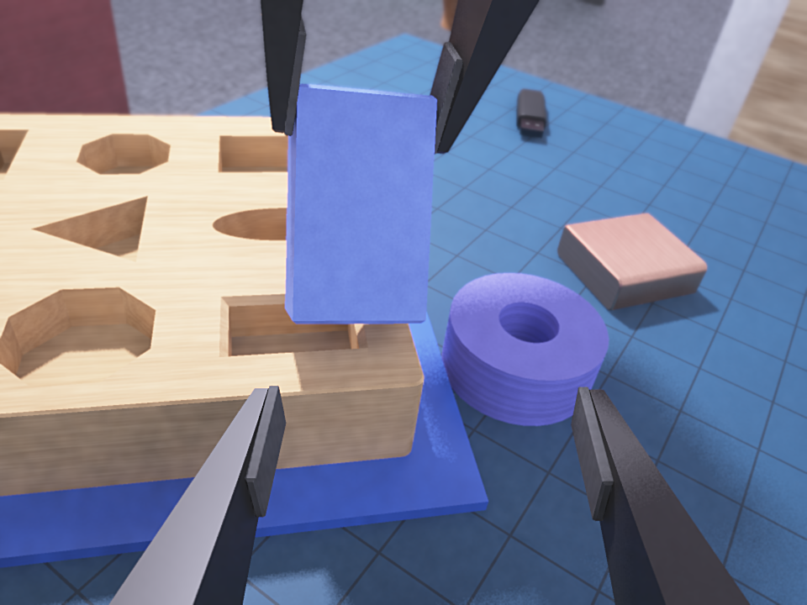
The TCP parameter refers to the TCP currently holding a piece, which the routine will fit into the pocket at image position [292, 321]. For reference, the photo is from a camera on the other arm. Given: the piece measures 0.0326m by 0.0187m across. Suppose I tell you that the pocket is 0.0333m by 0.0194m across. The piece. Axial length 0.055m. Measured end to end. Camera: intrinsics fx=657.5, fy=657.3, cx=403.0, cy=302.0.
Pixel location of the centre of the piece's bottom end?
(353, 317)
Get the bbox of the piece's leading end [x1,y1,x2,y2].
[289, 312, 420, 324]
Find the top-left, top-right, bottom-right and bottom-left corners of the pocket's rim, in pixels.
(228, 300), (350, 295), (359, 343), (227, 351)
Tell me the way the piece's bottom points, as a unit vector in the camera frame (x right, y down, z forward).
[-0.04, 0.99, 0.14]
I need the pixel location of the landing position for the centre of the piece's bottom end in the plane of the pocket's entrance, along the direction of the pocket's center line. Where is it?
(351, 340)
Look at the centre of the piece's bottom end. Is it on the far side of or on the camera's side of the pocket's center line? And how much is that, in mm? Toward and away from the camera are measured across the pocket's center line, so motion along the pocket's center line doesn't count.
camera's side, 6.7 mm
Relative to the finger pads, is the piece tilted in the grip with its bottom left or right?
right
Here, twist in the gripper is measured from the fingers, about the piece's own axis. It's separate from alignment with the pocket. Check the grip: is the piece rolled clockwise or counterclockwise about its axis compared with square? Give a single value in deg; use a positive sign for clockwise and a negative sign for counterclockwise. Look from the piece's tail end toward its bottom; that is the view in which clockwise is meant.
1
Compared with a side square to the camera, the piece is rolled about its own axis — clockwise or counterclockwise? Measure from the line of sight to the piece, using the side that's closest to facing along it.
counterclockwise
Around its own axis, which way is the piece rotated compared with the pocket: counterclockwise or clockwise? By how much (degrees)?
counterclockwise, 2 degrees
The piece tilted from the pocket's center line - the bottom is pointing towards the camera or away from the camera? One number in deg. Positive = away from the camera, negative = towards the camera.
-32
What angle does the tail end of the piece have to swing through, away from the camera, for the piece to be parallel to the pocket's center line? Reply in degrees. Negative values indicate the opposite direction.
-32
